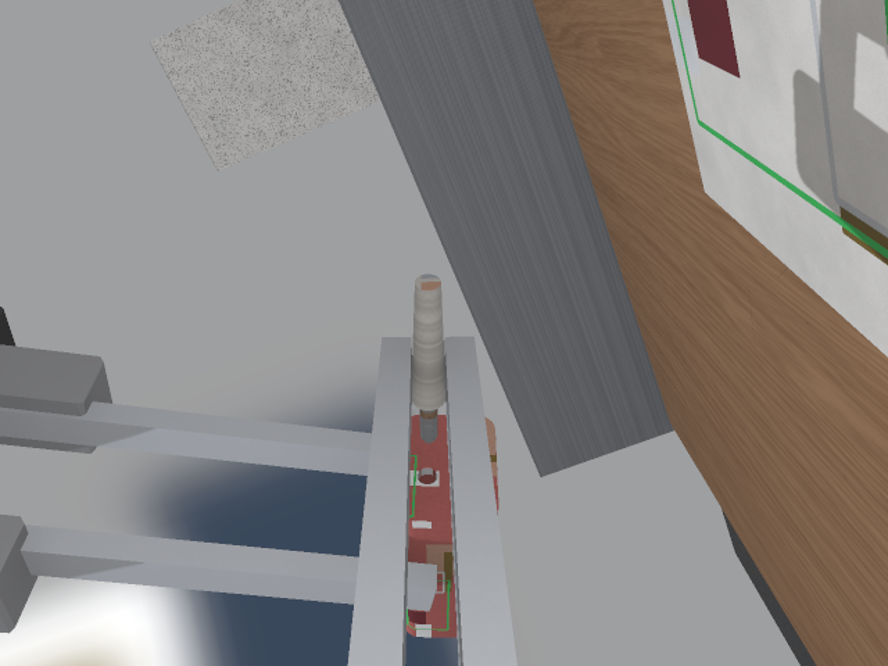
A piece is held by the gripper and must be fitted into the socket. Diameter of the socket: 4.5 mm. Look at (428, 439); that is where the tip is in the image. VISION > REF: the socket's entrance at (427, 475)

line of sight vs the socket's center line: 36 degrees
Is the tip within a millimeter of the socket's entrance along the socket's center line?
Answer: no
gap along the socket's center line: 4 mm
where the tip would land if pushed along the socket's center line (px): (428, 449)
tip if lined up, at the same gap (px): (427, 465)
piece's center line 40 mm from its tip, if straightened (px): (428, 308)
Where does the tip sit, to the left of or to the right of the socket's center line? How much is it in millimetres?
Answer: 0 mm
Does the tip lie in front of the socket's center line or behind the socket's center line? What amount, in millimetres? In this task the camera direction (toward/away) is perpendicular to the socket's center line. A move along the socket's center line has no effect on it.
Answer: behind, 7 mm
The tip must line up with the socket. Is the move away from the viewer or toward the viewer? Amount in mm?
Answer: toward, 7 mm
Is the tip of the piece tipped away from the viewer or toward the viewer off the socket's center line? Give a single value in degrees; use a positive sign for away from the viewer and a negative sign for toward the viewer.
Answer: 0
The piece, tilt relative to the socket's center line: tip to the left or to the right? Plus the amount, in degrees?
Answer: 0 degrees
